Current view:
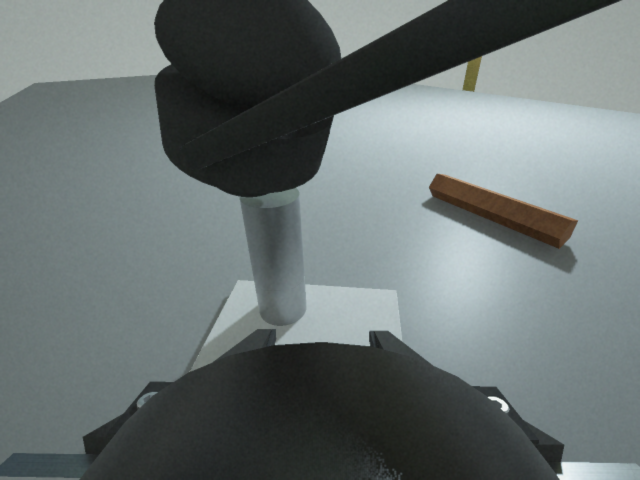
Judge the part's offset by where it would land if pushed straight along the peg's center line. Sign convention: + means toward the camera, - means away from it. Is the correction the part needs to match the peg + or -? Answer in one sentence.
The correction is +.
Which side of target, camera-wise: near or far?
Far.
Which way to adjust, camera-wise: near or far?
Near.
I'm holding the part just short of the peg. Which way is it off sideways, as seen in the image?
Left.
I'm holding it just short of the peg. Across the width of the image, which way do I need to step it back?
To the right.
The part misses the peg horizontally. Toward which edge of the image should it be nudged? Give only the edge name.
right
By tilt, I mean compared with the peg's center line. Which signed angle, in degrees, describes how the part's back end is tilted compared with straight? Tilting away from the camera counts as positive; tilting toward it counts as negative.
-16.1°
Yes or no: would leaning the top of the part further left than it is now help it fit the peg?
yes
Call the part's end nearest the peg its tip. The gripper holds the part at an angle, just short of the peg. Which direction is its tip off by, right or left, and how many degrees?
Left, 11.3 degrees
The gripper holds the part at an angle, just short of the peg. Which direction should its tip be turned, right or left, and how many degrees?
Right, 11.3 degrees
